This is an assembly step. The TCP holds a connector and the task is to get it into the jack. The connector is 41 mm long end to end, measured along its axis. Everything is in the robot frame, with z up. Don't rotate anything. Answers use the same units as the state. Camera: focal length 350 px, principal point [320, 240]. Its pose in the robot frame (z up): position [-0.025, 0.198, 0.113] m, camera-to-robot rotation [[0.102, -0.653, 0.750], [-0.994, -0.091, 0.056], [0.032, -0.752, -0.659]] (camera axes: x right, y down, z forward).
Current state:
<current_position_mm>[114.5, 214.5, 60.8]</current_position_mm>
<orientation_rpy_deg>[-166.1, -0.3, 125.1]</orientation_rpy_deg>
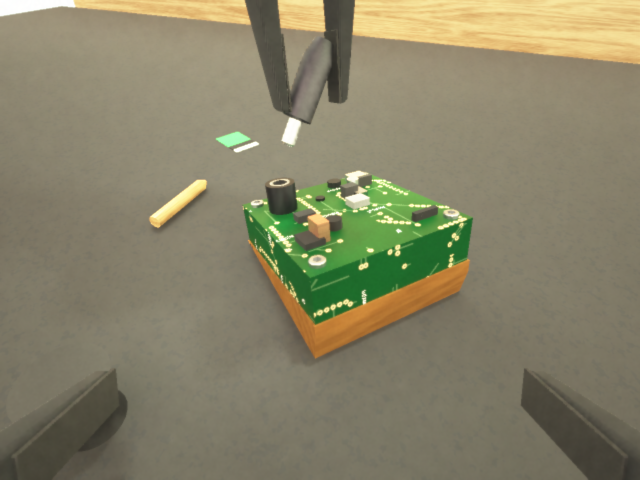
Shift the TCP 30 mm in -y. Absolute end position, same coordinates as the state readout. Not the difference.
[114.5, 184.5, 60.8]
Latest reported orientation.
[-166.1, -0.3, 125.1]
